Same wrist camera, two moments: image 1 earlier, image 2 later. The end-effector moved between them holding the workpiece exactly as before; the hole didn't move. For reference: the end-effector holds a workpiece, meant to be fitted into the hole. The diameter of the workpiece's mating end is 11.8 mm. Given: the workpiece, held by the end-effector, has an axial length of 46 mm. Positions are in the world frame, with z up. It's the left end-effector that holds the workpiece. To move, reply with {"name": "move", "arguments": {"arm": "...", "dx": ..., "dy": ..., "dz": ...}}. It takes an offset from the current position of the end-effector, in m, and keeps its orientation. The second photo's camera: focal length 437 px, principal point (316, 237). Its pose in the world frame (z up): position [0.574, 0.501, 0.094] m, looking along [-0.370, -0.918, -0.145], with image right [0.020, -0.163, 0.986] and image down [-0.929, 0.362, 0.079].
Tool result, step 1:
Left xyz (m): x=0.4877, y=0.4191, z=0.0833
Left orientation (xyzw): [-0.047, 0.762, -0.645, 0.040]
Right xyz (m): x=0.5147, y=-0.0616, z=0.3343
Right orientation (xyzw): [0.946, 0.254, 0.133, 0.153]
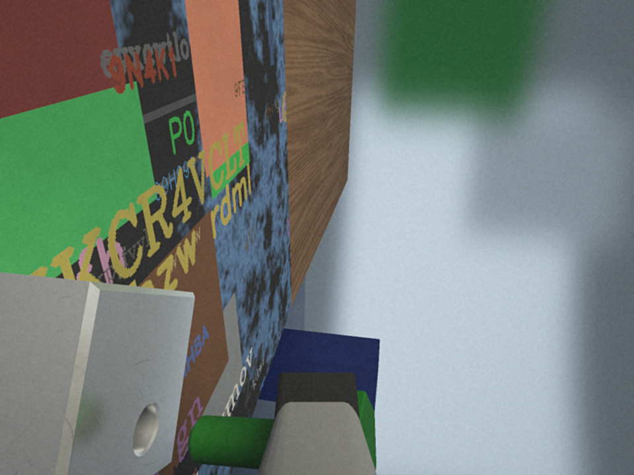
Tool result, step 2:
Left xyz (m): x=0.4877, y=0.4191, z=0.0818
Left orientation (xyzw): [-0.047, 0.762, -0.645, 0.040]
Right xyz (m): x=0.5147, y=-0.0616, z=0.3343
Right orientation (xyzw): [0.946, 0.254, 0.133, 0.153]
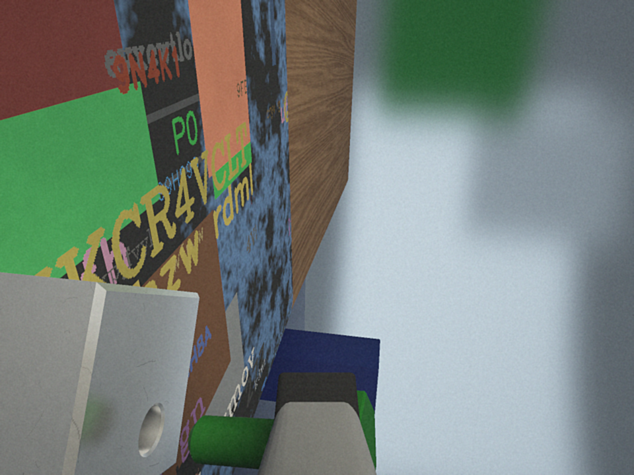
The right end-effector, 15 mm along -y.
{"name": "move", "arguments": {"arm": "right", "dx": 0.0000, "dy": -0.0150, "dz": 0.0000}}
